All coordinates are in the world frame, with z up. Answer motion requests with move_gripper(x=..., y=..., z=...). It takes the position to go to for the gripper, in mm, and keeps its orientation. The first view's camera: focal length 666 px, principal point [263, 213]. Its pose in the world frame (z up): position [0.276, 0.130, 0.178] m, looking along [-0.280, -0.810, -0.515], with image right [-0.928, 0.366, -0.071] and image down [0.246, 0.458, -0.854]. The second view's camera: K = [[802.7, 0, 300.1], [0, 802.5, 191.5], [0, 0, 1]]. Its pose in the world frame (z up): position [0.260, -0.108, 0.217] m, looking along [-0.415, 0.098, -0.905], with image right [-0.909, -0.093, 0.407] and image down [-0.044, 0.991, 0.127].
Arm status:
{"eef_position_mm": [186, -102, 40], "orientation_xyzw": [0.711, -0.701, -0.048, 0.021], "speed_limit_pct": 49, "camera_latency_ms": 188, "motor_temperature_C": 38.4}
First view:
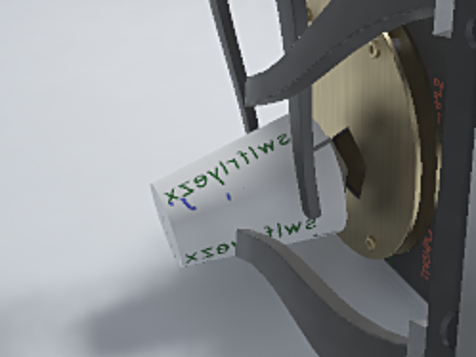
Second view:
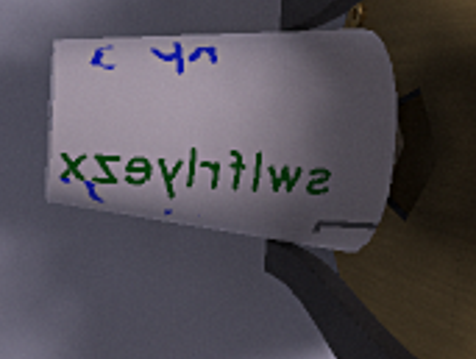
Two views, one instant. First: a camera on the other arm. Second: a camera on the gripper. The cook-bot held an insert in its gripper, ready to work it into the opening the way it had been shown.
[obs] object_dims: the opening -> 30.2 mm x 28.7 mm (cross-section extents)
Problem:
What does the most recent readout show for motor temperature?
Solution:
38.4 C
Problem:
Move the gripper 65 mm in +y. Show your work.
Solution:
Now at [186, -102, 40]
Move by [0, 65, 0]
x: 186 + 0 = 186
y: -102 + 65 = -37
z: 40 + 0 = 40
Answer: move_gripper(x=186, y=-37, z=40)
